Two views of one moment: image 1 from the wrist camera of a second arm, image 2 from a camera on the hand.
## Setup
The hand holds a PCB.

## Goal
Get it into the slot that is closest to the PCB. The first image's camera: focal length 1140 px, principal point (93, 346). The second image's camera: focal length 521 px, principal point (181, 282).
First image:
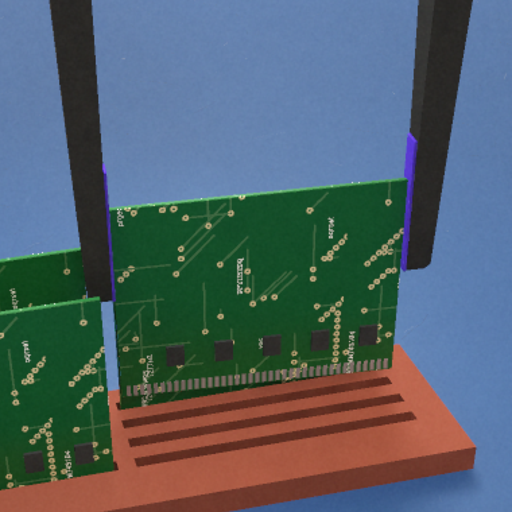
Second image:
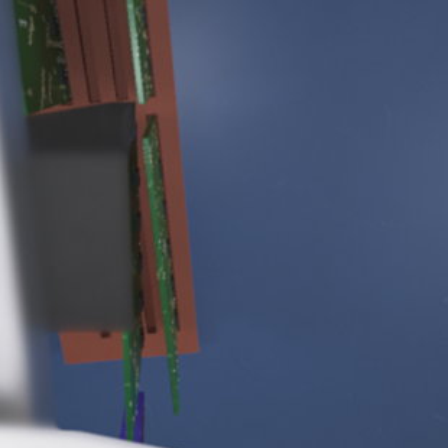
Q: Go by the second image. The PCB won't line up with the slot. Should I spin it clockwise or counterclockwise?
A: Spin it 5° counterclockwise.
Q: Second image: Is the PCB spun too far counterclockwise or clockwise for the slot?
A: Clockwise
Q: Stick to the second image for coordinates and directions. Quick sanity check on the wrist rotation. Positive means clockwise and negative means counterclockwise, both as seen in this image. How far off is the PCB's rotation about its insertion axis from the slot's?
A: 5°
